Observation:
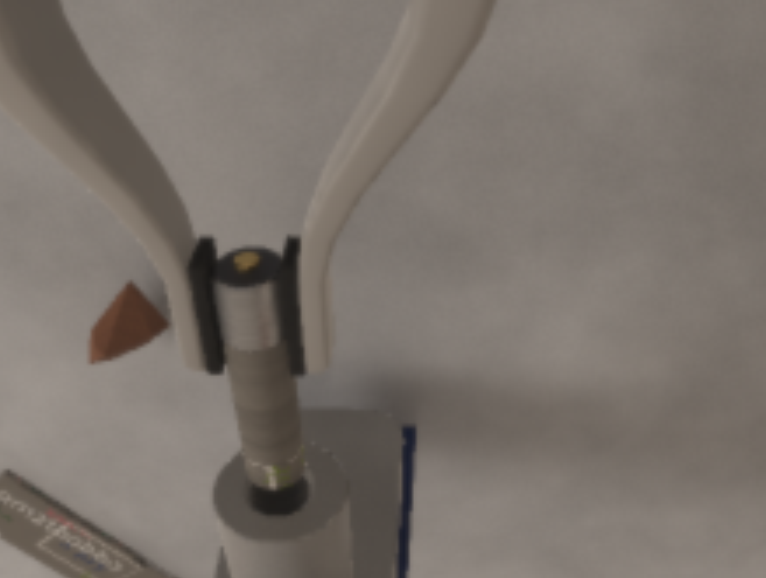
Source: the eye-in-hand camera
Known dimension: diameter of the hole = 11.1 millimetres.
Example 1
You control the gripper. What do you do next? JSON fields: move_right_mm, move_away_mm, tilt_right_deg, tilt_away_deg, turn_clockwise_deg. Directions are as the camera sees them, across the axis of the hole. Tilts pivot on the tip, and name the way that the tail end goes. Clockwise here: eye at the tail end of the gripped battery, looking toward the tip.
{"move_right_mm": 0.0, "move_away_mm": 0.0, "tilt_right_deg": 0, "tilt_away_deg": 0, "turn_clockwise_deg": 0}
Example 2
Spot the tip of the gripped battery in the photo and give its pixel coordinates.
(276, 467)
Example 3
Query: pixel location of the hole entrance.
(279, 487)
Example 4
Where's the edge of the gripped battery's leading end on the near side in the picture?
(279, 488)
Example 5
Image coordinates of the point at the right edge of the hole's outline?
(309, 483)
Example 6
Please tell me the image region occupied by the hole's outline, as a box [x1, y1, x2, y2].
[248, 464, 309, 511]
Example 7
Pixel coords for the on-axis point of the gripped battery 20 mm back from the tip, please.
(263, 386)
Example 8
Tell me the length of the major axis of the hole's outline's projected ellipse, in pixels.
61
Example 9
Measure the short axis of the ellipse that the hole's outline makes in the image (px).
46
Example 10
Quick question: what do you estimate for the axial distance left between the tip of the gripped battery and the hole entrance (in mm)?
6
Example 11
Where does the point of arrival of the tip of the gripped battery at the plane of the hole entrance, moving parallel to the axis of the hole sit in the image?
(279, 487)
